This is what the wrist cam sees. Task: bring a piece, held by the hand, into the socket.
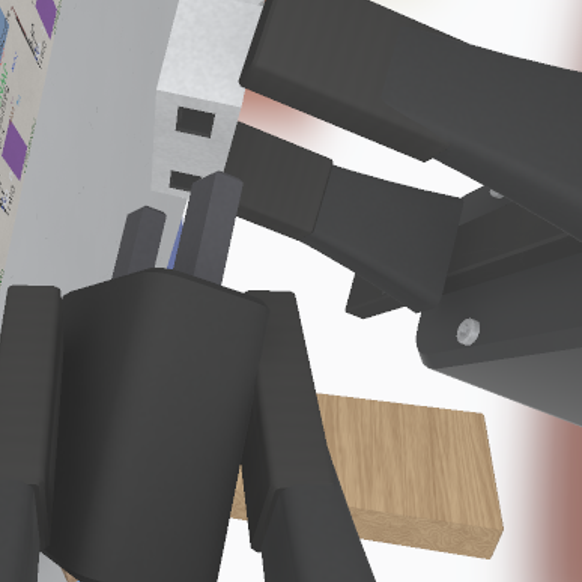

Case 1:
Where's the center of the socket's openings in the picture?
(189, 155)

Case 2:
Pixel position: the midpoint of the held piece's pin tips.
(179, 197)

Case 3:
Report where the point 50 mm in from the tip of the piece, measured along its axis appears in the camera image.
(96, 556)

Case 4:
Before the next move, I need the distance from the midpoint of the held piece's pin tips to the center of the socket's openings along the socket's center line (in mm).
10.9 mm

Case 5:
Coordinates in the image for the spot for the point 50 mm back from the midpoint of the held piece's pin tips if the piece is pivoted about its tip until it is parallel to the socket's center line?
(94, 558)

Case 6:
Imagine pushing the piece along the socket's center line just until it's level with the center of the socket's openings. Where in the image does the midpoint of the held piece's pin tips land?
(195, 129)

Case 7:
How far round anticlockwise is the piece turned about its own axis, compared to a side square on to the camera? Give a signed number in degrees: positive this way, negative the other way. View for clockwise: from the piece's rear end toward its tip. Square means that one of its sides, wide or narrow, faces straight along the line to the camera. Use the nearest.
-23

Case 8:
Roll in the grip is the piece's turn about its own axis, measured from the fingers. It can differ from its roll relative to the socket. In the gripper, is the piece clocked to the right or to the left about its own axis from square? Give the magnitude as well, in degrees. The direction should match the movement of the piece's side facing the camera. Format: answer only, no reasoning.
Right, 22°

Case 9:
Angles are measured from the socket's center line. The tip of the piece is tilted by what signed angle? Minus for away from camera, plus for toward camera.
+3°

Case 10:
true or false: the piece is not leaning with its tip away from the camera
true

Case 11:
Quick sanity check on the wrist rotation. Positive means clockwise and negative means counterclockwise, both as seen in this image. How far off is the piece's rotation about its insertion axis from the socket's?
25°

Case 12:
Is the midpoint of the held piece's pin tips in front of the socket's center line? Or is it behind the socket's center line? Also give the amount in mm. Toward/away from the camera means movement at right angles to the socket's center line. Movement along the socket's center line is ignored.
In front, 9.1 mm

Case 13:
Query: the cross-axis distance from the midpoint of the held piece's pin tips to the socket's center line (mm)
9.1 mm
